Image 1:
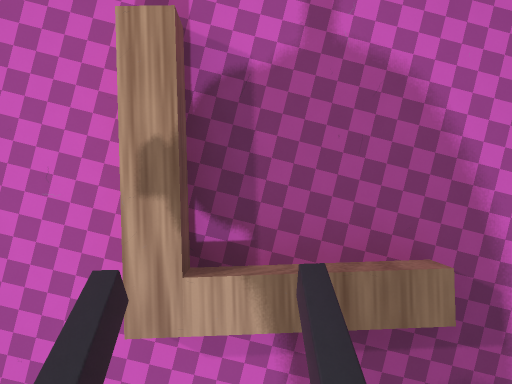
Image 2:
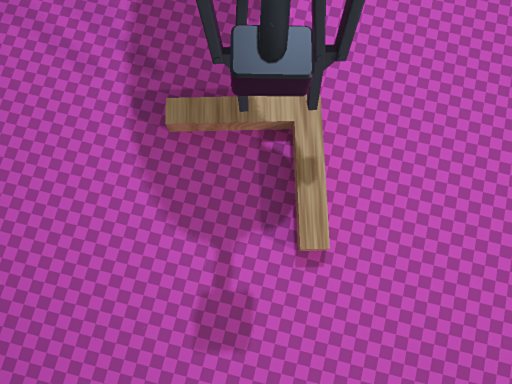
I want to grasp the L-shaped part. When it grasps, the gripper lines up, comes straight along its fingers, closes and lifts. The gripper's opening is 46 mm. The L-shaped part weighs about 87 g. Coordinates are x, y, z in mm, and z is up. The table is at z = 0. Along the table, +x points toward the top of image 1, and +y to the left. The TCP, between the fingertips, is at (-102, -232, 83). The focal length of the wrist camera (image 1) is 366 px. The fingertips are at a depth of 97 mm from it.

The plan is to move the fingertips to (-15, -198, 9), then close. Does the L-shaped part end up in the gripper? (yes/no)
yes

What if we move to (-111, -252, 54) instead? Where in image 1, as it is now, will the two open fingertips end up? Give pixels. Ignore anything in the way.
(212, 289) and (343, 284)

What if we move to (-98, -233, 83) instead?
(126, 271) and (300, 265)

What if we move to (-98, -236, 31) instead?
(177, 244) and (289, 241)

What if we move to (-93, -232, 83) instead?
(124, 252) and (297, 247)

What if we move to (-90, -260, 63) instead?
(233, 230) and (374, 226)

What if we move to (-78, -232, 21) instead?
(172, 193) and (277, 190)

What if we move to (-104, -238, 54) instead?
(170, 269) and (303, 264)

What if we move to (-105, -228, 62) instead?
(134, 279) and (276, 274)
